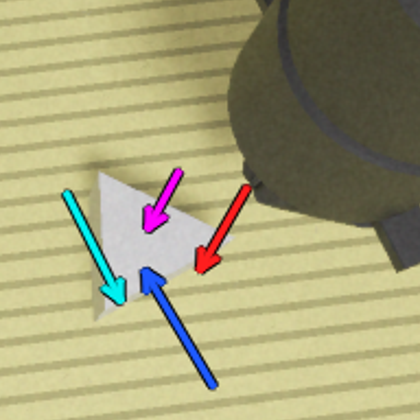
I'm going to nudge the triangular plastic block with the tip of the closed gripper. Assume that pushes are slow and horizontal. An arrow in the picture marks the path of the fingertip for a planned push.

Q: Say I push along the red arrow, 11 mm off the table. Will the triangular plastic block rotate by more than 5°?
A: Yes.
